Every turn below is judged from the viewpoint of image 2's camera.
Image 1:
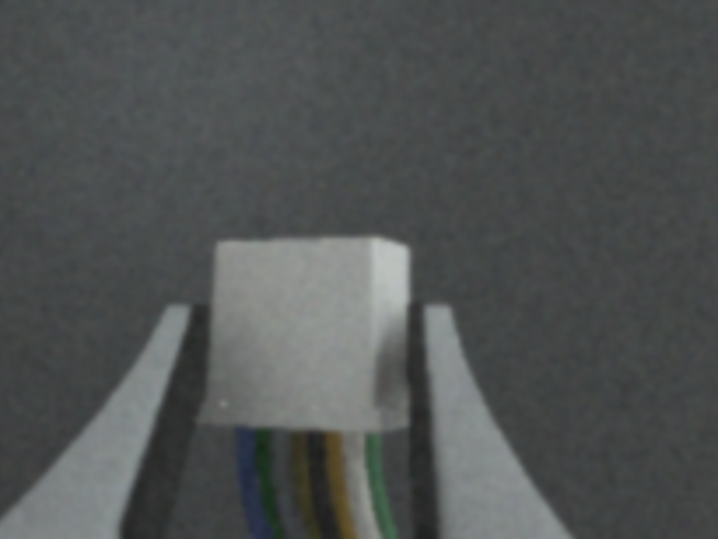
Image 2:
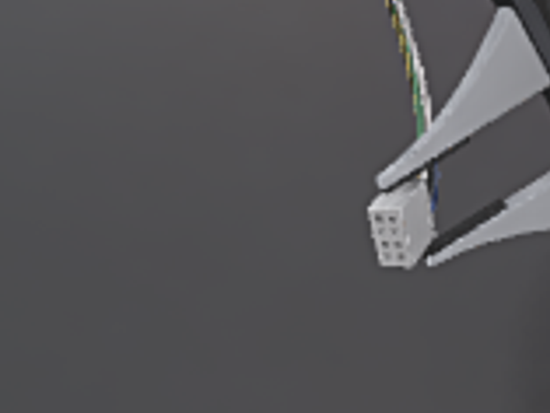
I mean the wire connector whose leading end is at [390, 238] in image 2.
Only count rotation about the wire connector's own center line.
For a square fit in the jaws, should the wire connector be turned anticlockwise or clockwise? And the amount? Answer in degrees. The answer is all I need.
21° anticlockwise
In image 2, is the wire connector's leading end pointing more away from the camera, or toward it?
Toward
